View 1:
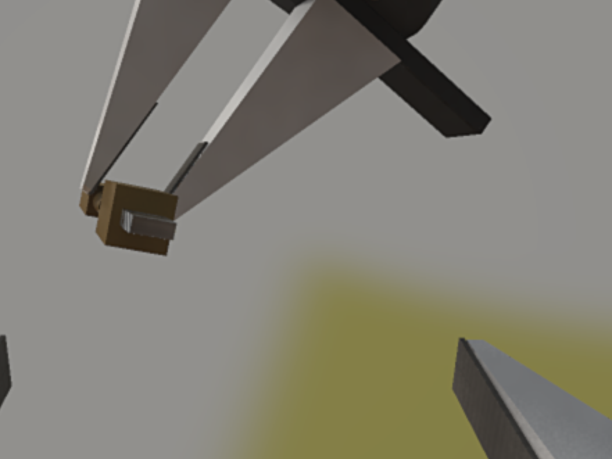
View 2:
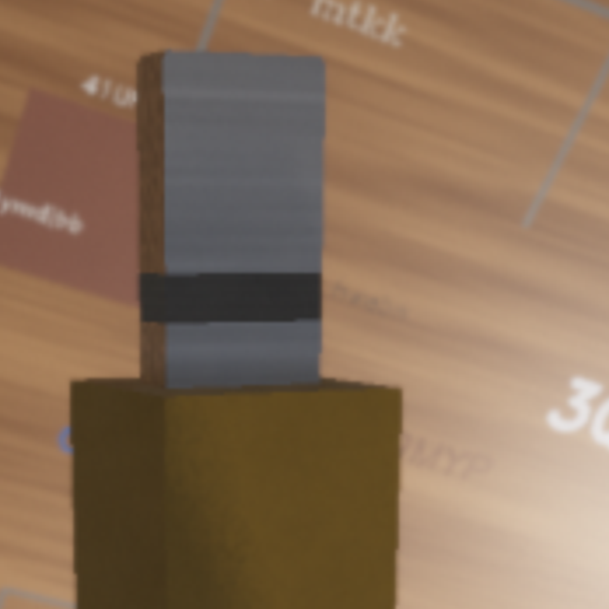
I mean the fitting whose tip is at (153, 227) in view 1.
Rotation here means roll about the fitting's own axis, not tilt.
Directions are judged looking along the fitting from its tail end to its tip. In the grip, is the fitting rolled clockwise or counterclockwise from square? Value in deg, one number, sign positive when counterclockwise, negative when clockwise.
-25

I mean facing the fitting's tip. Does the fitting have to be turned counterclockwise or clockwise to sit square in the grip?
clockwise

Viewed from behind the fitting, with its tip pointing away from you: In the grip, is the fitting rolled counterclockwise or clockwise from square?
clockwise

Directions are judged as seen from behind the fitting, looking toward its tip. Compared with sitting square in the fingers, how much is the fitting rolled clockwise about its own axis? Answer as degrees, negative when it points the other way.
+25
